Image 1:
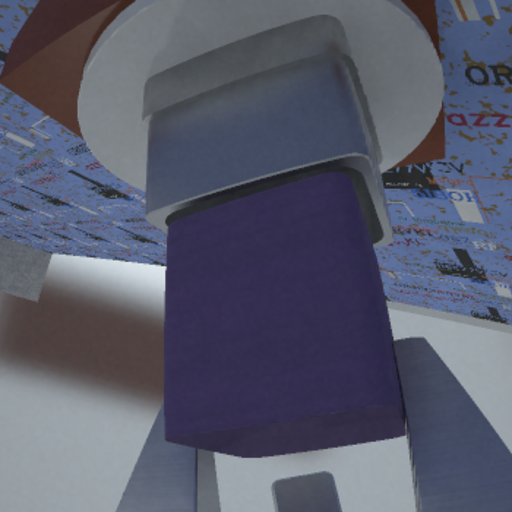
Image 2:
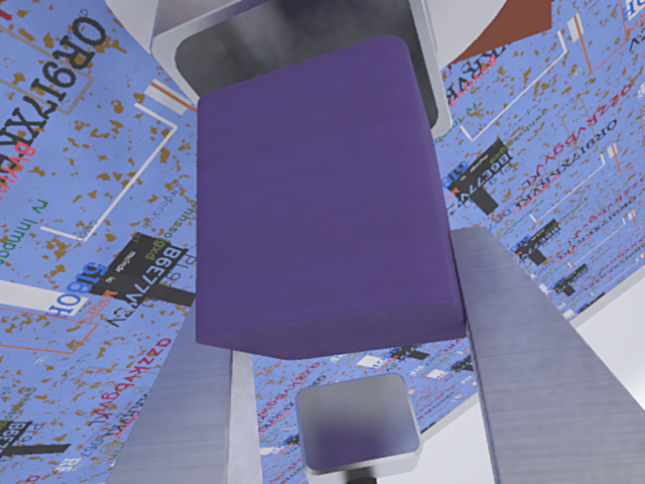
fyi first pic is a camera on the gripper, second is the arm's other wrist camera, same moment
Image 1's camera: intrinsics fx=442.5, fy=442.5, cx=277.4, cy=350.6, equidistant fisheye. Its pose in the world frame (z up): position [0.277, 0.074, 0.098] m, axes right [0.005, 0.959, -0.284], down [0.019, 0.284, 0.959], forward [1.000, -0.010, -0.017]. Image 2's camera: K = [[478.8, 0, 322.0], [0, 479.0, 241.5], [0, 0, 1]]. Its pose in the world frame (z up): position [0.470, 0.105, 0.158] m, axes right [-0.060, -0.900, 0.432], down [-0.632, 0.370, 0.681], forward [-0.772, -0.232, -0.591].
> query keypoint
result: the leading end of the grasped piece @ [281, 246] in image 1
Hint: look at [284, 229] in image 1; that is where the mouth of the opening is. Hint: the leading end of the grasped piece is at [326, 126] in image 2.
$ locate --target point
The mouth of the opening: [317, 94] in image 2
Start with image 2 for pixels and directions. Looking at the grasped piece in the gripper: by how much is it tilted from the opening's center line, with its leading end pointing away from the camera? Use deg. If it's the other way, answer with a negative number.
-11

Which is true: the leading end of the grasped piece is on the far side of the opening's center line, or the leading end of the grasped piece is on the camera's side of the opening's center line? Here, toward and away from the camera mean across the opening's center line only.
Far side

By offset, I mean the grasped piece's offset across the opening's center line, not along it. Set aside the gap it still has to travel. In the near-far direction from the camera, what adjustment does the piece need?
Move it nearer the camera.

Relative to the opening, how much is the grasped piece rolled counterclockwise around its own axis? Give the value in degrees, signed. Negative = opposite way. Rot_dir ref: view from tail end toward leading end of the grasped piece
-1

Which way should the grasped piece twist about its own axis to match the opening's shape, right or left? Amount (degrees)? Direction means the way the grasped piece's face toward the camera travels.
Left, 1°

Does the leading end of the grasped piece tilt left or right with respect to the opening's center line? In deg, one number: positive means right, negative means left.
0

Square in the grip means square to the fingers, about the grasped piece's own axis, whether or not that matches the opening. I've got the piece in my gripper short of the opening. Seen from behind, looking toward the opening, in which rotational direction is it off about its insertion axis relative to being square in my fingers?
Counter-clockwise

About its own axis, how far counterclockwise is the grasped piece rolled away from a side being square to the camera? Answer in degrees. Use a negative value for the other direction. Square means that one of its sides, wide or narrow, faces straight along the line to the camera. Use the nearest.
16
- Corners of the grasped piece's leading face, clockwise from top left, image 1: [159, 225], [346, 166], [379, 266], [238, 300]
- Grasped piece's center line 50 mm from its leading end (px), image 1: [300, 427]
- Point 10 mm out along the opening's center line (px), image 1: [288, 260]
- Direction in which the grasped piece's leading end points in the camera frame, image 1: [-0.08, -0.93, 0.35]
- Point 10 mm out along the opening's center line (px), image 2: [320, 123]
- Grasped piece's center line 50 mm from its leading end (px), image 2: [347, 325]
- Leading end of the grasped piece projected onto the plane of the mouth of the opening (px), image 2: [324, 106]
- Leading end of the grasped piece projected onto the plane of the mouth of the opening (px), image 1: [279, 223]

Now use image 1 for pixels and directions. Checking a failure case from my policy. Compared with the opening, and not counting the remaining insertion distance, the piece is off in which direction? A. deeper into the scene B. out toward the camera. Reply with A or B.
B

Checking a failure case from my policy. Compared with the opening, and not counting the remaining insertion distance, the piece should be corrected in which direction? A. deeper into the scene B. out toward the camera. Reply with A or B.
A
